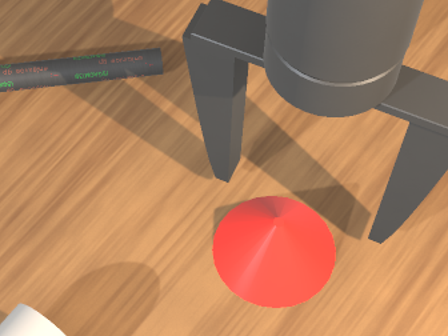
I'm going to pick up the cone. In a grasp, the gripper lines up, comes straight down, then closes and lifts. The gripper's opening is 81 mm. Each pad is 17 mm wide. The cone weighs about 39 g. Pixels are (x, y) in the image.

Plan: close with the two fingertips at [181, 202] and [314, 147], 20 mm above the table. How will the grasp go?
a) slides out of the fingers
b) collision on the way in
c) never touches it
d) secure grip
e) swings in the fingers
c
